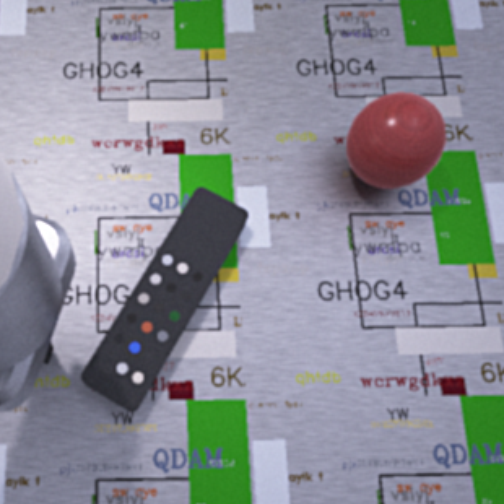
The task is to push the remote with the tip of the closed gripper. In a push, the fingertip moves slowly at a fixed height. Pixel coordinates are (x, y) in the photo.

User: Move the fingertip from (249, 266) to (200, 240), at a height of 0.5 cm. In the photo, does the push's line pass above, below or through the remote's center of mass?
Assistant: Above it

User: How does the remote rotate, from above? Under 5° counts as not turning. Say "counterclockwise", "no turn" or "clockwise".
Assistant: counterclockwise
